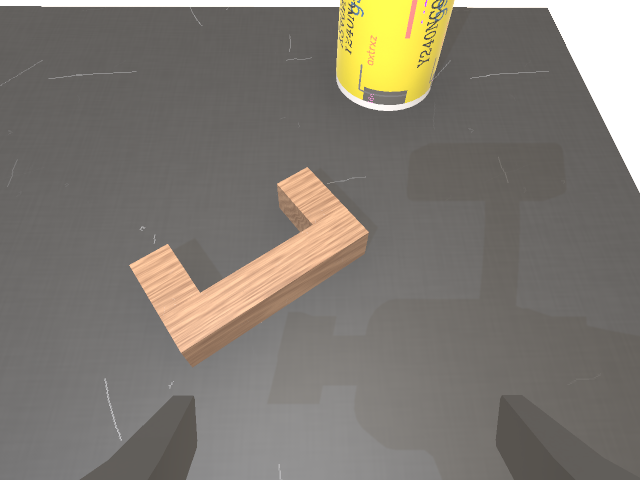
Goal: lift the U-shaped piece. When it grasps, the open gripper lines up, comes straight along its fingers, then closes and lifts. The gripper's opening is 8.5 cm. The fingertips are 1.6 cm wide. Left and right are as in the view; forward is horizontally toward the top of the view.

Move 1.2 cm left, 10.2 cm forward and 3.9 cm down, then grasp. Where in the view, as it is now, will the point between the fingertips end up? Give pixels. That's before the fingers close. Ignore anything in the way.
(310, 206)

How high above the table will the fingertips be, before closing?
3.2 cm

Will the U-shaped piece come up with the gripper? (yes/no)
no
